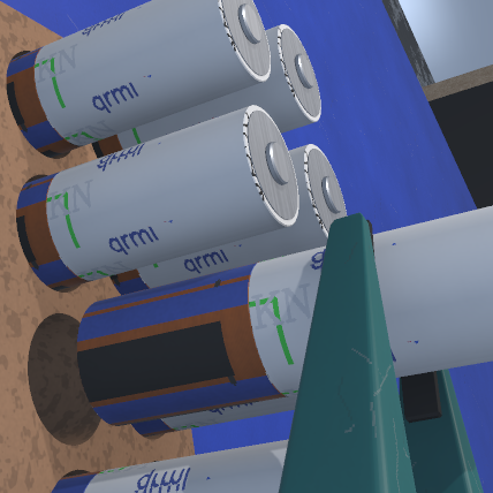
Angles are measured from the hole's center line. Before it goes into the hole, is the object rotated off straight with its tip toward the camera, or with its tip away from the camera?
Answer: It's rotated with its tip toward the camera.
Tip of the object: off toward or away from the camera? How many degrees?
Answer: Toward, 2°
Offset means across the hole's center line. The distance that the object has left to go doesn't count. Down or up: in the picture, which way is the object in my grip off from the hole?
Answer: up
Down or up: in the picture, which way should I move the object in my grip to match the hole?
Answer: down
